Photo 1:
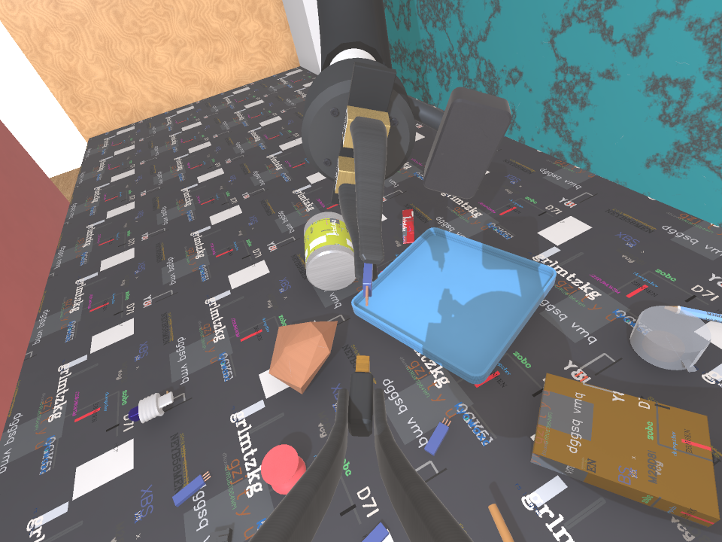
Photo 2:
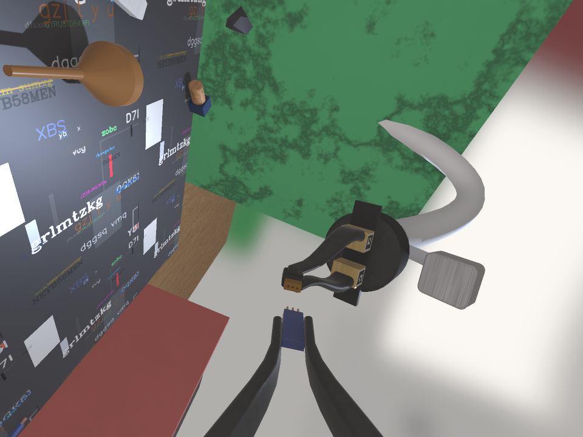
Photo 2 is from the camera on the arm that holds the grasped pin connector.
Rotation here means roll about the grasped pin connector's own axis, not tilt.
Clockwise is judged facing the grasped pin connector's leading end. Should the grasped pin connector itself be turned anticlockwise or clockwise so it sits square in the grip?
clockwise
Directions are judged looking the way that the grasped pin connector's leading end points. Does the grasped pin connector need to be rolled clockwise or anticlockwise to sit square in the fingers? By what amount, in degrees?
anticlockwise, 13°
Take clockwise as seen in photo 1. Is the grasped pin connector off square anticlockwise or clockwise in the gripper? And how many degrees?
anticlockwise, 13°
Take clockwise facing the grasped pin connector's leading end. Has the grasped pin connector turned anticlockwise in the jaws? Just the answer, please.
yes
